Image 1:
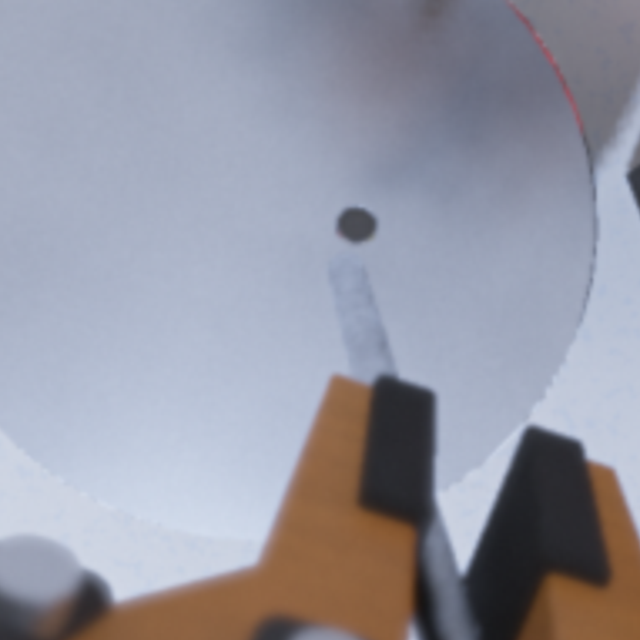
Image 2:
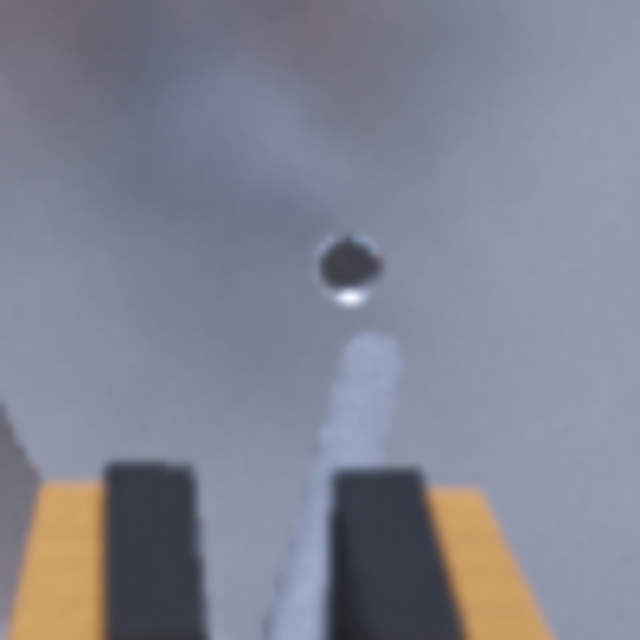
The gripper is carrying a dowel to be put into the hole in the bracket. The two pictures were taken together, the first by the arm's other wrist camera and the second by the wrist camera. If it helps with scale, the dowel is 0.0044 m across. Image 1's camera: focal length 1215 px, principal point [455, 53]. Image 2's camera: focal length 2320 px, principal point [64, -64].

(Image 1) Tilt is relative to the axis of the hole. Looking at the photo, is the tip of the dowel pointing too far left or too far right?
It's pointing too far left.
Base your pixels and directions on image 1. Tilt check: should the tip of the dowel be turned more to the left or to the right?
right
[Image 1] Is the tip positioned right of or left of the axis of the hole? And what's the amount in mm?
0.0 mm
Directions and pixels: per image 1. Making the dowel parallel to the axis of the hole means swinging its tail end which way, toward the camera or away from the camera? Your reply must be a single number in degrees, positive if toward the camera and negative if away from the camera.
0.3
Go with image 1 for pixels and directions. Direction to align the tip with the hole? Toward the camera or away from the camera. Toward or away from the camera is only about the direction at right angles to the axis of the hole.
away
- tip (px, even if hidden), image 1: [345, 267]
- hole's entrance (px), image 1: [356, 225]
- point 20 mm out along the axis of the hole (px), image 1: [339, 288]
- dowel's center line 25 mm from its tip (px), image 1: [376, 381]
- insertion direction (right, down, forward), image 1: [0.02, -0.21, 0.98]
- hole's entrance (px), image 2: [348, 268]
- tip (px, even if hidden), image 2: [374, 358]
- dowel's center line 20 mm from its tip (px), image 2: [342, 477]
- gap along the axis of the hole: 16.2 mm
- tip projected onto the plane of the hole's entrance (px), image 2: [348, 279]
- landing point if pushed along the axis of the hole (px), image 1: [358, 219]
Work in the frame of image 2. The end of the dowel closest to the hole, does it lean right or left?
It leans right.
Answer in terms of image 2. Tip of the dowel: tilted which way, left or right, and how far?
12.8° to the right
